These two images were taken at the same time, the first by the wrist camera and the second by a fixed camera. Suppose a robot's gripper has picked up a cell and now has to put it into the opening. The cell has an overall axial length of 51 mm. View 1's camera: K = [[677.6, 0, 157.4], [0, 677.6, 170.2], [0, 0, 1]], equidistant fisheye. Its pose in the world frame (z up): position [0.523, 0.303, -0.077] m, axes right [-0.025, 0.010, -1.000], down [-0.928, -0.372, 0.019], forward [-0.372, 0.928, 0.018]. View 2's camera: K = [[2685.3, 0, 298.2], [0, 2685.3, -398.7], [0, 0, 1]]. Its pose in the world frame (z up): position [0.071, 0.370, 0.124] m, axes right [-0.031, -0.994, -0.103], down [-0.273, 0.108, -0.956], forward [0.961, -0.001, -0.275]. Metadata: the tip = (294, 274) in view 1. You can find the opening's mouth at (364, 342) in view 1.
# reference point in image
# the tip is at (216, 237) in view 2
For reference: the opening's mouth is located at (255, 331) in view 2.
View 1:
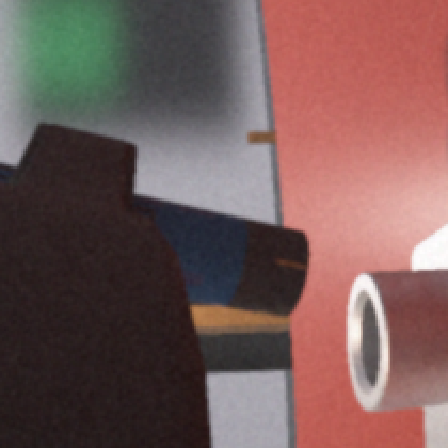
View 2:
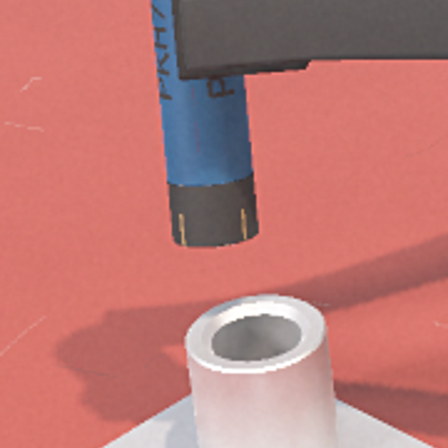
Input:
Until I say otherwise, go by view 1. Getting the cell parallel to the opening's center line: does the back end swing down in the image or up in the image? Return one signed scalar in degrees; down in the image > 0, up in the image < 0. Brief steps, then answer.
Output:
Tip at (294, 274)
10 mm back along its center line: (234, 262)
If it were straight, that would be at (231, 276)
The difference has a component of 13.5 px up in the image
At about 6.34 px/mm, that's 13.5 / 6.34 = 2.1 mm
Its back end leans asin(2.1 / 10) = 12° that way, so its tip points down in the image
So: +12

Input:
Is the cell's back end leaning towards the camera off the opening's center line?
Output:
yes
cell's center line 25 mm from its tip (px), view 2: (201, 86)
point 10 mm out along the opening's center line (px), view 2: (248, 276)
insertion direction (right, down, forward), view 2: [0.10, 0.96, 0.28]
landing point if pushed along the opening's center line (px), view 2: (224, 301)
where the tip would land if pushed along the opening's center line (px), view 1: (364, 271)
